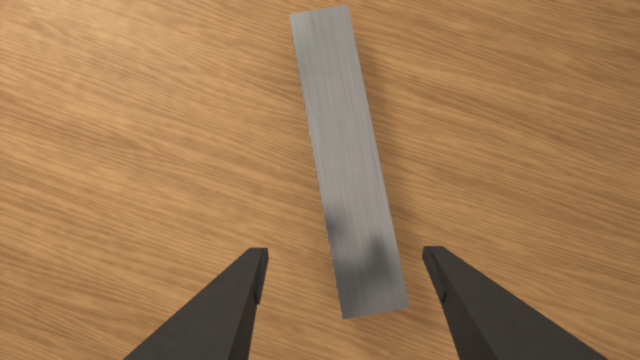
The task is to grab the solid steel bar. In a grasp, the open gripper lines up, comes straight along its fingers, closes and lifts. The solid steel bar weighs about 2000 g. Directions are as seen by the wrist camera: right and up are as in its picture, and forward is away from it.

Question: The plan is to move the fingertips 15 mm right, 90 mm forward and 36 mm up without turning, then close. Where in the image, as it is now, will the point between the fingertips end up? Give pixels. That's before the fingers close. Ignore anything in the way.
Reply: (357, 172)

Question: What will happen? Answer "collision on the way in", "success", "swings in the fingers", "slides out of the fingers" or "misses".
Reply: swings in the fingers

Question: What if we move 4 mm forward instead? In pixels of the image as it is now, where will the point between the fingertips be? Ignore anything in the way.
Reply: (344, 250)

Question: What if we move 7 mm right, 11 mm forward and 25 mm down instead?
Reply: (358, 301)

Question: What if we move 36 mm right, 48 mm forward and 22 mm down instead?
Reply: (402, 272)

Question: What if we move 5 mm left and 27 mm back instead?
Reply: (335, 269)

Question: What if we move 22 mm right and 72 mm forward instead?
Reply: (370, 227)

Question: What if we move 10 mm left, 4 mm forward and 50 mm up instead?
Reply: (320, 135)

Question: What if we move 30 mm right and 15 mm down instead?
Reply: (415, 287)

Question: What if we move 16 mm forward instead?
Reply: (342, 244)
